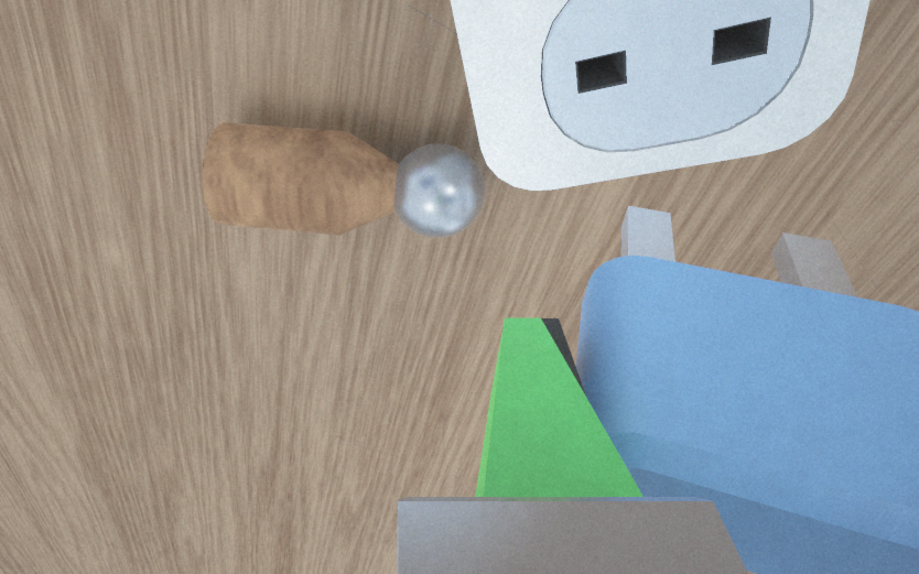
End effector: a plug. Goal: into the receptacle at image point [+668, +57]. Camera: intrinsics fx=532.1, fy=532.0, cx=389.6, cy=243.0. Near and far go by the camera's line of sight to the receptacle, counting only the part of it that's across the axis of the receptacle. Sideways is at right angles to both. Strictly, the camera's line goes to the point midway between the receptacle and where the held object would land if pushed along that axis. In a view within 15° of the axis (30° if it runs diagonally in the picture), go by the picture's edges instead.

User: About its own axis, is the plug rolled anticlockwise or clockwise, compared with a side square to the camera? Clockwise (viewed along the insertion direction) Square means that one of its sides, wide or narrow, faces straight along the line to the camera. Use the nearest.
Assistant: Clockwise
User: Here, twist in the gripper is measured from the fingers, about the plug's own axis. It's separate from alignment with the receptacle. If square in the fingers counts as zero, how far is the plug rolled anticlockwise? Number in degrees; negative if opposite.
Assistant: 0
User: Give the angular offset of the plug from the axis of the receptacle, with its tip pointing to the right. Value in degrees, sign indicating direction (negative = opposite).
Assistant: 10
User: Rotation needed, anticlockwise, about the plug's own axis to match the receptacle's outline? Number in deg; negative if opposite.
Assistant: 16
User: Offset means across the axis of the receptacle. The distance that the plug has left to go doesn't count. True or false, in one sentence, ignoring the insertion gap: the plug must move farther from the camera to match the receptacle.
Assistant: False, it must not move farther from the camera.
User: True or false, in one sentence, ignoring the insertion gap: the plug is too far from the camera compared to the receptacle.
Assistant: True, it is too far from the camera.
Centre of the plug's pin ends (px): (719, 230)
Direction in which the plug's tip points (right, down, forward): [0.33, -0.60, 0.73]
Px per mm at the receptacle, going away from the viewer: 5.2
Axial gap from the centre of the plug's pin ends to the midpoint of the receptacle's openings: 24 mm
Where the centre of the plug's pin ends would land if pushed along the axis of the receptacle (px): (674, 158)
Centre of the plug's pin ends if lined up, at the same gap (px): (719, 115)
